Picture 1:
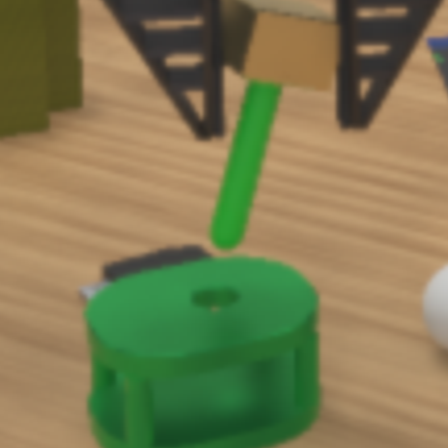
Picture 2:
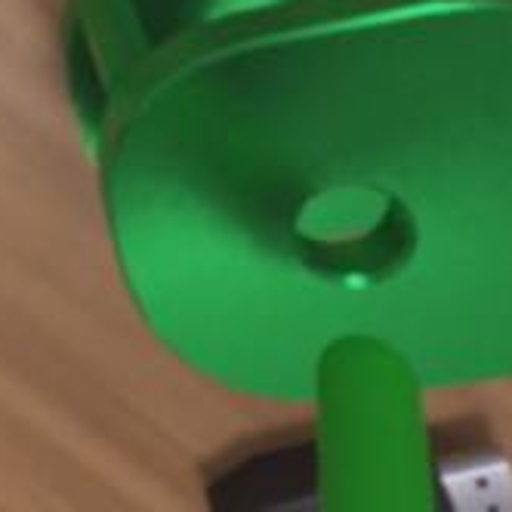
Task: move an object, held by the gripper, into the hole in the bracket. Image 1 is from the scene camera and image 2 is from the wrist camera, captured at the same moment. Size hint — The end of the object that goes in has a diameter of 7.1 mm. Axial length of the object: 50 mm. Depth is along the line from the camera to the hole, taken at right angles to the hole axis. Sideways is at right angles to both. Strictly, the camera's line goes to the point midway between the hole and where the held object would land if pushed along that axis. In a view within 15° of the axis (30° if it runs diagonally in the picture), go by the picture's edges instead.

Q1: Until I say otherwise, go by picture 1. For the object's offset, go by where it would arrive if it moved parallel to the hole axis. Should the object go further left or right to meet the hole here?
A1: left
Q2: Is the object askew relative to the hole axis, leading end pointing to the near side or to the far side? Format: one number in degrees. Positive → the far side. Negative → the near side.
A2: -10
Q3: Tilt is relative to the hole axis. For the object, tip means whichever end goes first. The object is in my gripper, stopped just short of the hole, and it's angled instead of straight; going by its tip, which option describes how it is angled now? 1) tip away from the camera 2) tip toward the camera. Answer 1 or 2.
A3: 2
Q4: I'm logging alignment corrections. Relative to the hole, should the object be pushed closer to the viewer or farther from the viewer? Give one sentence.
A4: It should be pushed closer to the viewer.
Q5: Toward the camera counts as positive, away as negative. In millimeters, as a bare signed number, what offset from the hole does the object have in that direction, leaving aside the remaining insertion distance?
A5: -4
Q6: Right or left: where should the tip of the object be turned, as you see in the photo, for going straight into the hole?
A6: right
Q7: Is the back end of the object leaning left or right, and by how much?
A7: Right, 16°
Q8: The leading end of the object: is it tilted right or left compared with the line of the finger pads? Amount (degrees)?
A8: Left, 16°
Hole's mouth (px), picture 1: [215, 296]
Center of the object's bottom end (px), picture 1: [222, 249]
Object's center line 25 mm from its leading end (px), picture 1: [254, 127]
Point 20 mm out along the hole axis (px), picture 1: [213, 202]
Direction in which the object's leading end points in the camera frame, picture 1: [-0.25, 0.97, 0.01]
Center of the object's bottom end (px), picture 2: [365, 348]
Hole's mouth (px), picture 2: [354, 236]
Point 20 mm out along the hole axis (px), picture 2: [465, 440]
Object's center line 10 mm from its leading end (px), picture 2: [373, 466]
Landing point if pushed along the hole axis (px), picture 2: [328, 273]
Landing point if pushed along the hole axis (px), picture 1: [223, 286]
